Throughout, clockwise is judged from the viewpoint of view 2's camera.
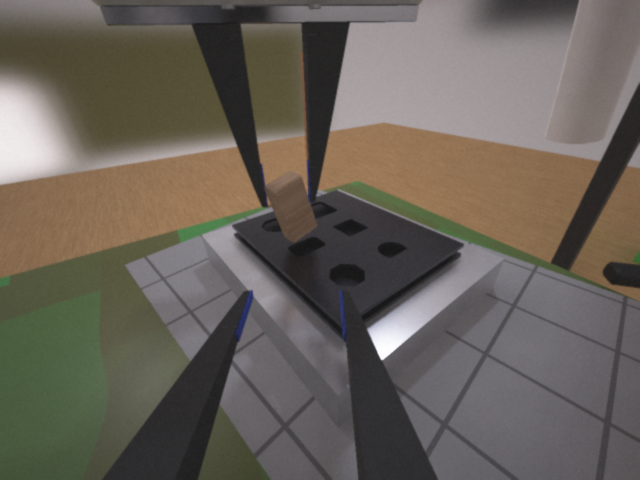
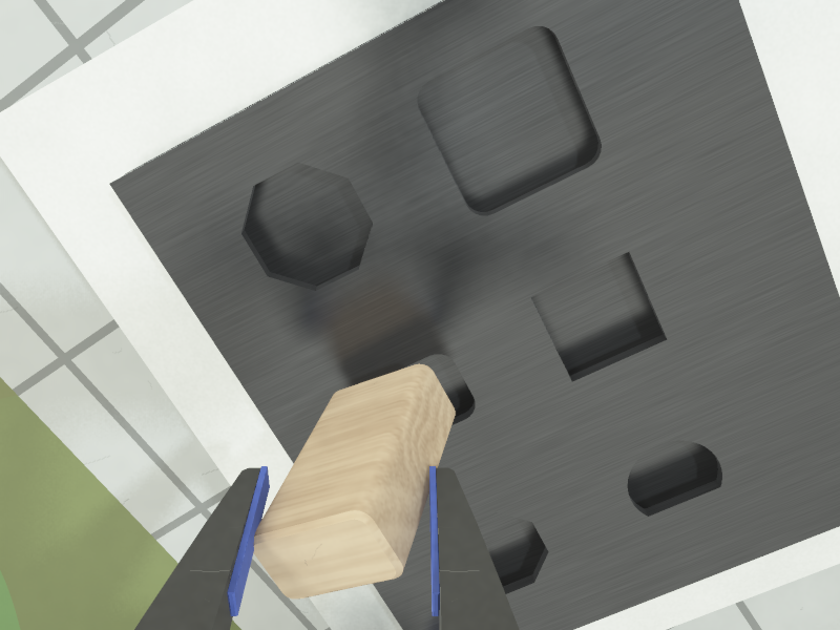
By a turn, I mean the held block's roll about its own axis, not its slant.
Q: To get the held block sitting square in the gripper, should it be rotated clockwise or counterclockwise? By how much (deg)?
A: 28° clockwise
